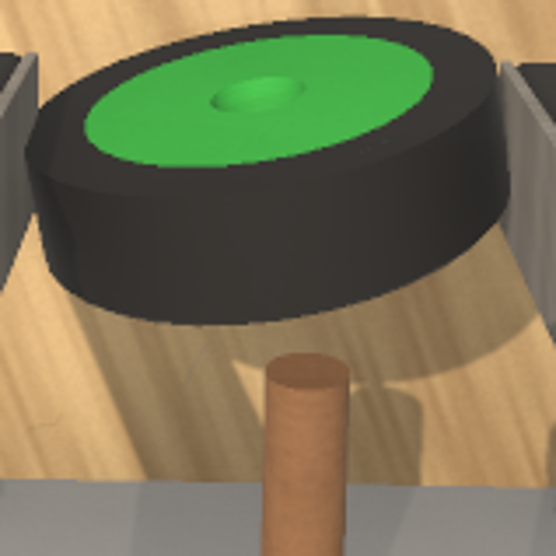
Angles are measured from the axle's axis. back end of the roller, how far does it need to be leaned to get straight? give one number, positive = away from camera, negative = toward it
+5°
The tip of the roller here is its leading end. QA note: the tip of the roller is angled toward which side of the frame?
Right
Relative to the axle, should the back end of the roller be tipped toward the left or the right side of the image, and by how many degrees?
Toward the right side, 10 degrees
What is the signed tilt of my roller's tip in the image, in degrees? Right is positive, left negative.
10°
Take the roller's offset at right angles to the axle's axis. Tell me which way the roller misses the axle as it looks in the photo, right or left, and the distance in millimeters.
Left, 3.3 millimeters
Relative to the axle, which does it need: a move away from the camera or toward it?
toward
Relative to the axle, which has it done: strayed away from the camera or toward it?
away
